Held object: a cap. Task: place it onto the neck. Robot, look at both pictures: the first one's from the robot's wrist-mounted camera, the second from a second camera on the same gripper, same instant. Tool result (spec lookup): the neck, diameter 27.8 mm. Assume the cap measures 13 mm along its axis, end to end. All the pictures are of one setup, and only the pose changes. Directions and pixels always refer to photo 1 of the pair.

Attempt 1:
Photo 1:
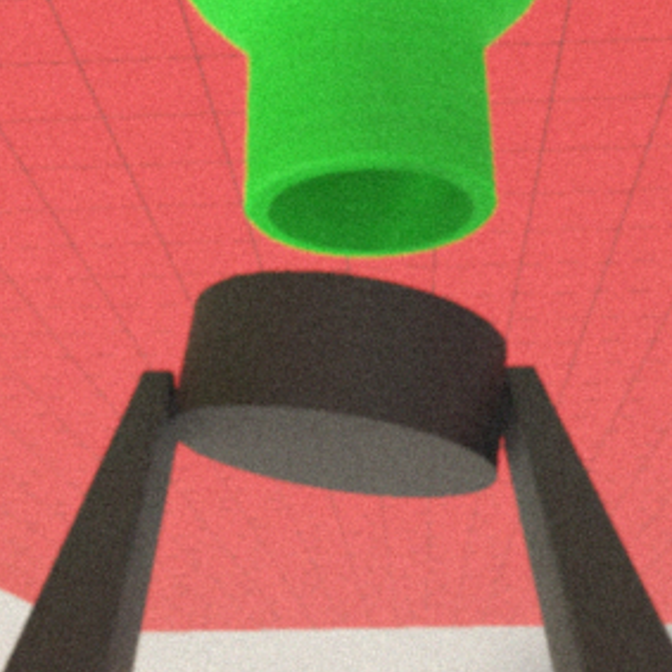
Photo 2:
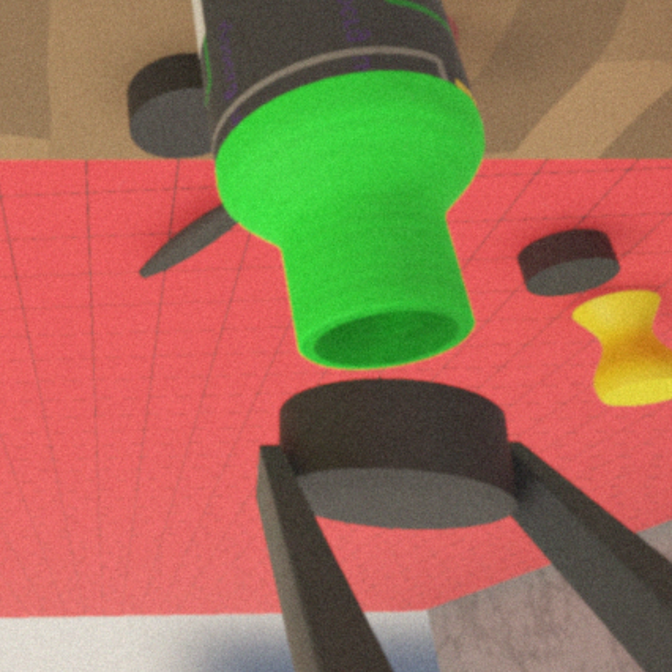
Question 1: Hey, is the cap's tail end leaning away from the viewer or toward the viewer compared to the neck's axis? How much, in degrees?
0 deg
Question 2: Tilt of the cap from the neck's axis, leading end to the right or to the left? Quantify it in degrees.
right, 9 deg
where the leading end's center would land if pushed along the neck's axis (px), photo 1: (347, 211)

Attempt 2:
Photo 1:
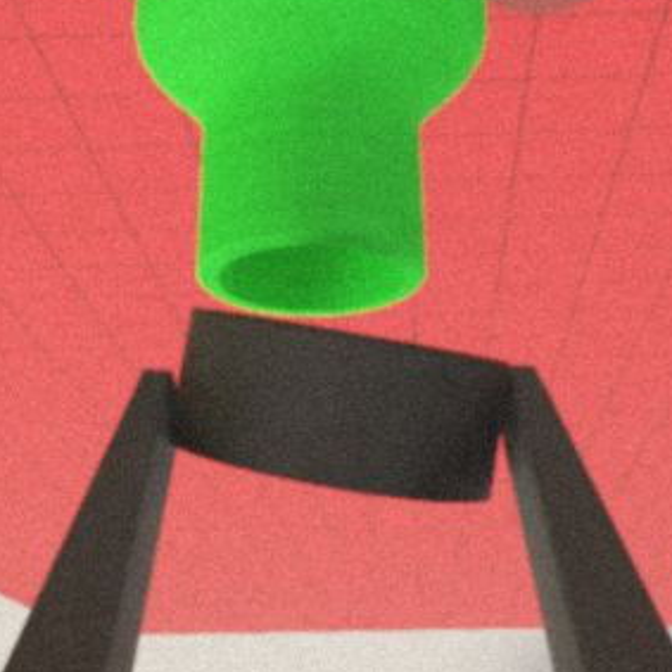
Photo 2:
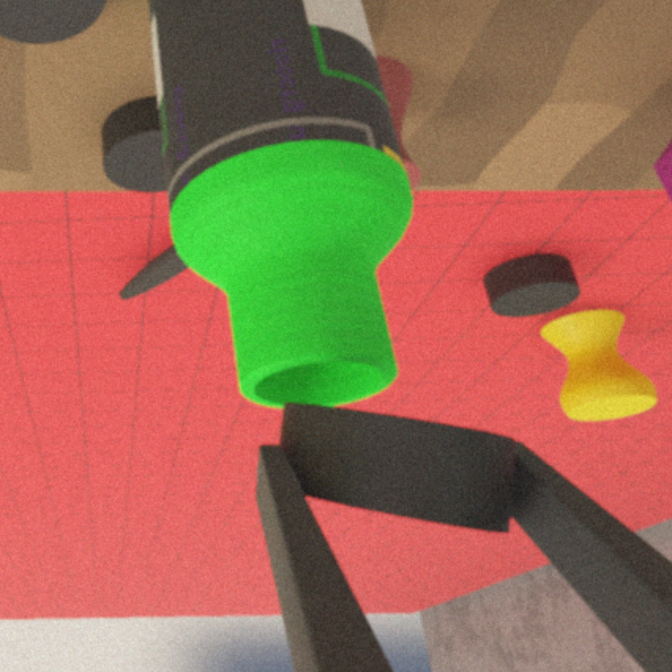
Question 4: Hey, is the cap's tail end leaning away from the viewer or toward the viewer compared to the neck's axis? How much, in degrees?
away, 19 deg
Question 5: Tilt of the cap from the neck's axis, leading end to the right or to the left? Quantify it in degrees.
right, 10 deg
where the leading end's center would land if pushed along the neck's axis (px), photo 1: (348, 216)

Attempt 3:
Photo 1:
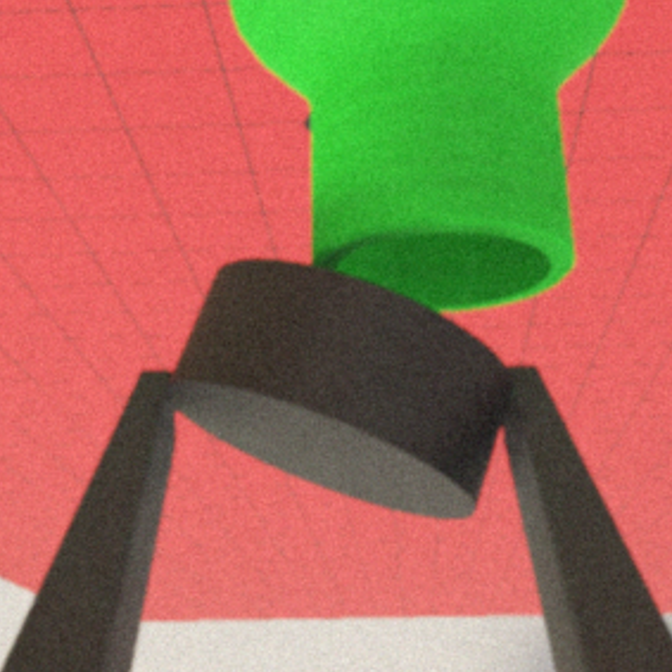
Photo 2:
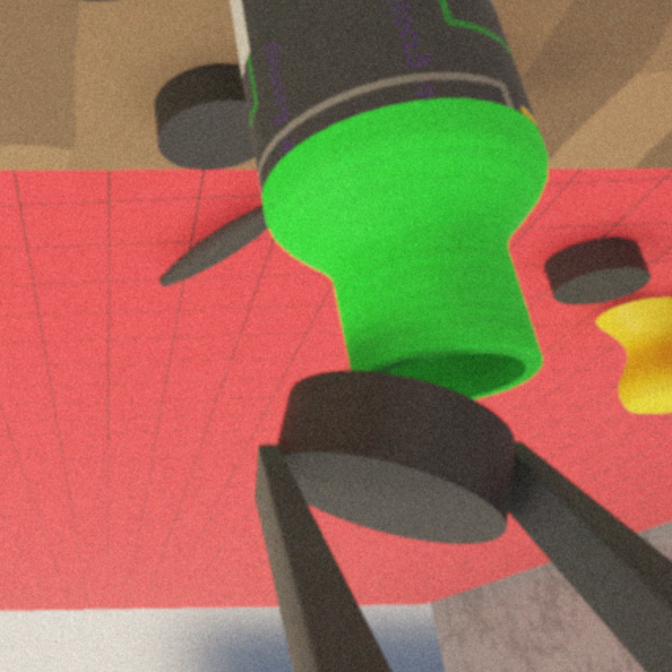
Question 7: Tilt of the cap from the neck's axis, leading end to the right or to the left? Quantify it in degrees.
right, 21 deg
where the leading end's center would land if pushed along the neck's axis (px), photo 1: (359, 278)

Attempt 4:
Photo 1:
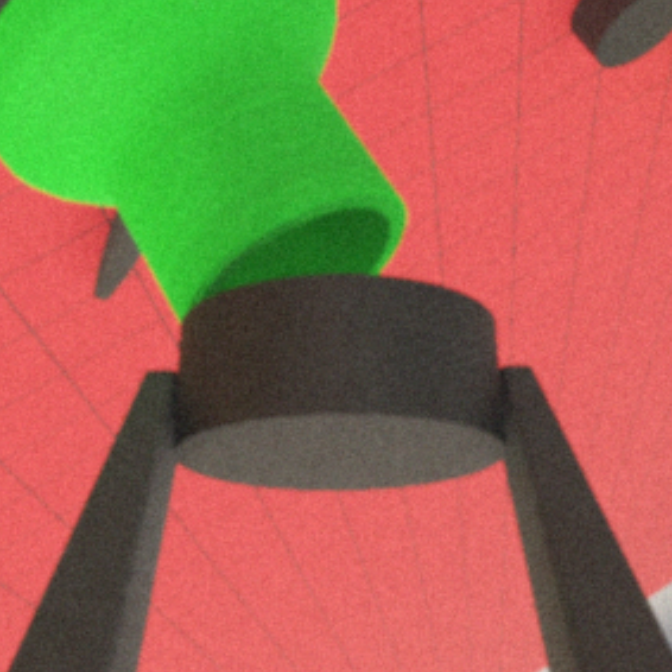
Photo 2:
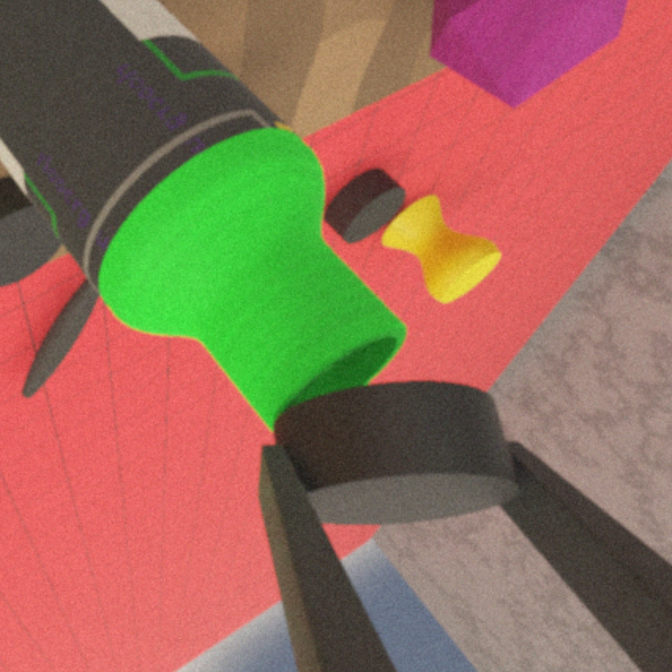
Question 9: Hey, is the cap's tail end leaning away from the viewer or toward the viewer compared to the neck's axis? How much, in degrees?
away, 1 deg
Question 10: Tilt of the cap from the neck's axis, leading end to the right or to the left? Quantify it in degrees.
right, 30 deg
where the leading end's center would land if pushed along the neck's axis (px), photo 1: (300, 267)

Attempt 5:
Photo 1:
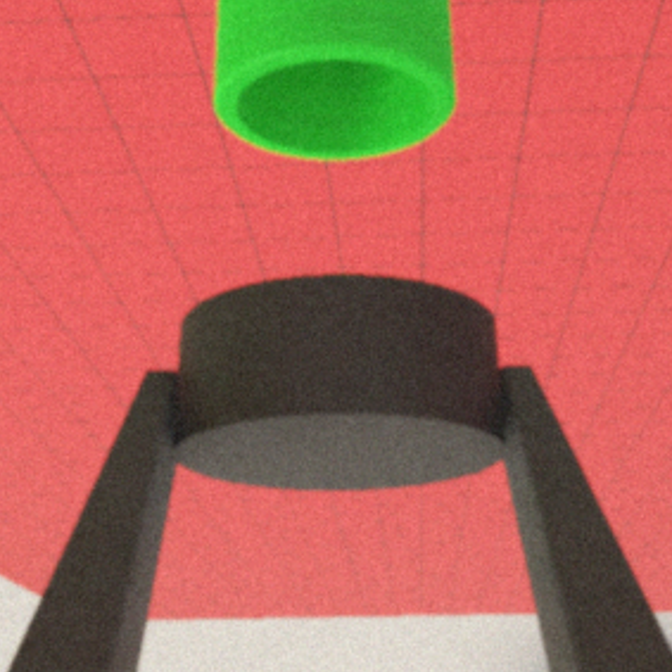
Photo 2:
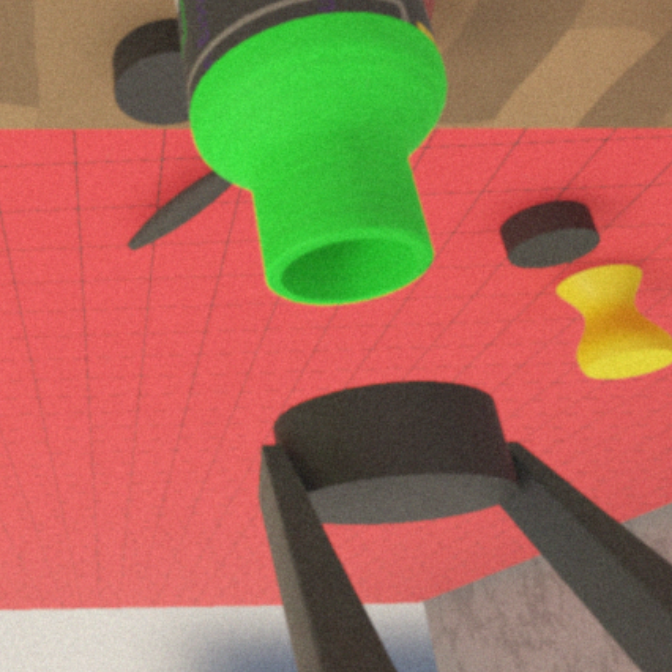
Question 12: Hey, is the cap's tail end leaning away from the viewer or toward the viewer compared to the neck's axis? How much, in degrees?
0 deg
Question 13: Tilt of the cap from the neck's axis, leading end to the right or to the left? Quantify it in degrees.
0 deg
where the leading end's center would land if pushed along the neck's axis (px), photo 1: (335, 109)
